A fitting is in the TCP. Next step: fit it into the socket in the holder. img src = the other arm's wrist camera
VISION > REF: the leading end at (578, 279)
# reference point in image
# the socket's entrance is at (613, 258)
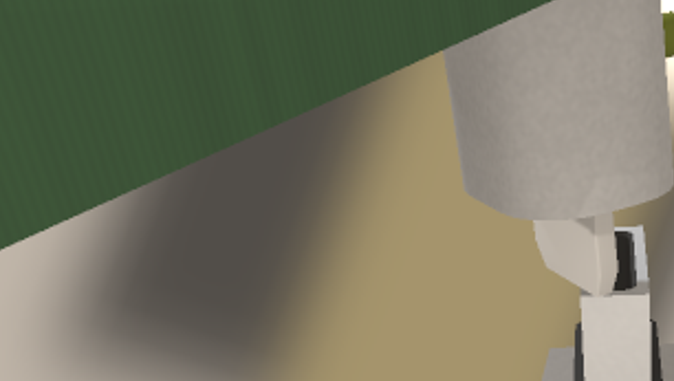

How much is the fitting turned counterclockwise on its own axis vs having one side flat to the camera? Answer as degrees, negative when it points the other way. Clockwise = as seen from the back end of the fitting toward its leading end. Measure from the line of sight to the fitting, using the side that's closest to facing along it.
26

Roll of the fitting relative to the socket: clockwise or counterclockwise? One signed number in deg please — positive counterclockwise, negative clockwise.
30

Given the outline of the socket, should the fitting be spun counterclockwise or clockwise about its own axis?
Clockwise
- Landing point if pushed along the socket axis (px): (578, 283)
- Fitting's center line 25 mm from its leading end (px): (551, 46)

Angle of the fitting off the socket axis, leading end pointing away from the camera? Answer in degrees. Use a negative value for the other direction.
-2
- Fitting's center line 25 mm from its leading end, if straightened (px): (566, 47)

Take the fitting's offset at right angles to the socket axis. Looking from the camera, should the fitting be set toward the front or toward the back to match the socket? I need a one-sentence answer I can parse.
It should be set toward the back.
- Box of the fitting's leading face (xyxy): [545, 262, 612, 297]

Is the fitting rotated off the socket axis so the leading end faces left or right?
Right

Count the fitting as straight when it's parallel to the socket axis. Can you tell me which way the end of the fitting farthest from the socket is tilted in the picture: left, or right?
Left
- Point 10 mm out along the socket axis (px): (611, 175)
